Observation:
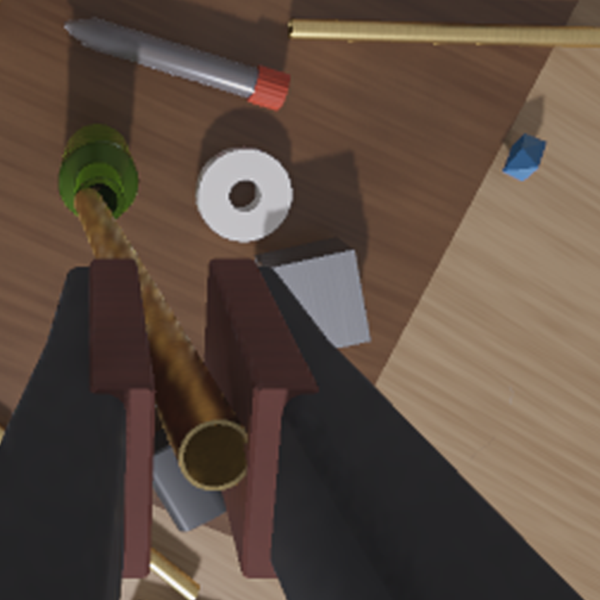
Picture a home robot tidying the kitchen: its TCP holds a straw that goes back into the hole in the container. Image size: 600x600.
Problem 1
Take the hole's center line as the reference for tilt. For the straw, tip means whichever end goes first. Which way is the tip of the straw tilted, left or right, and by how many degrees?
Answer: Left, 5 degrees

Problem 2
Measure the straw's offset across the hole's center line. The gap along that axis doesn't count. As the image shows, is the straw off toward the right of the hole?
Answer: No

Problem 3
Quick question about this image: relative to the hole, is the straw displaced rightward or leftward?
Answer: It's displaced leftward.
